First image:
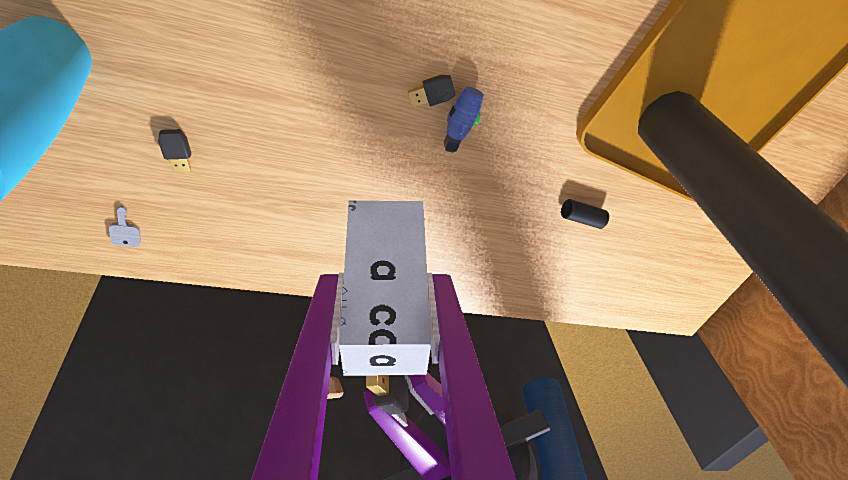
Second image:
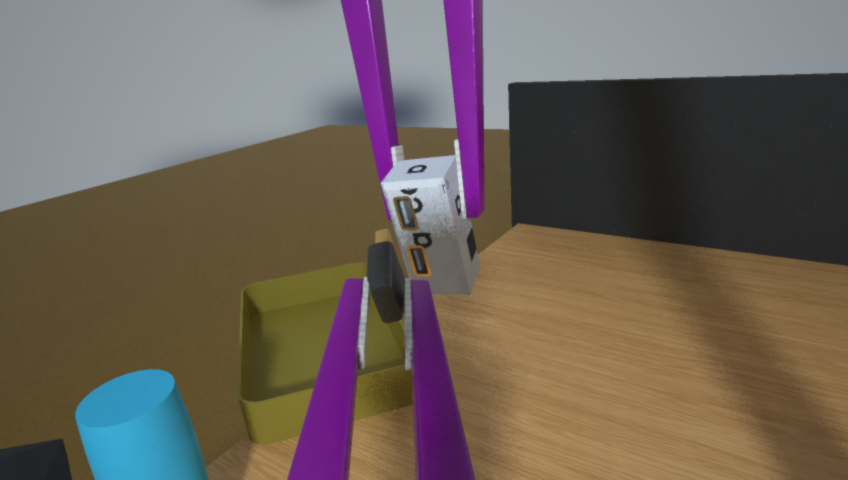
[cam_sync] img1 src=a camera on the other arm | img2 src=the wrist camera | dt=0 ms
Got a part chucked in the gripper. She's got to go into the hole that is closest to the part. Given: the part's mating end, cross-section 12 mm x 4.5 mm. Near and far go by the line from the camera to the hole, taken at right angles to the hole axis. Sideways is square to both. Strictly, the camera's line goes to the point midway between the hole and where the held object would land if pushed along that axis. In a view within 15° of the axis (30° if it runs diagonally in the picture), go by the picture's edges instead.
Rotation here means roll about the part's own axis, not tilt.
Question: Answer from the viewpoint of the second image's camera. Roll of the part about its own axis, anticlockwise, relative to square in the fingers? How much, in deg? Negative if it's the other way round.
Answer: +17

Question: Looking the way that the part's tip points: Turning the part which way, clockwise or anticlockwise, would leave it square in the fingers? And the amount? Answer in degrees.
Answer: Clockwise, 17°

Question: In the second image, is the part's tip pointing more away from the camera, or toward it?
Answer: Away

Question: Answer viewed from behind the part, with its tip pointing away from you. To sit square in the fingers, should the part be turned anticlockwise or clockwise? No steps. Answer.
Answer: Clockwise

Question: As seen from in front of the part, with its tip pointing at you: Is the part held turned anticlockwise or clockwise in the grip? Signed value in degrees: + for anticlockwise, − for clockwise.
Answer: -17
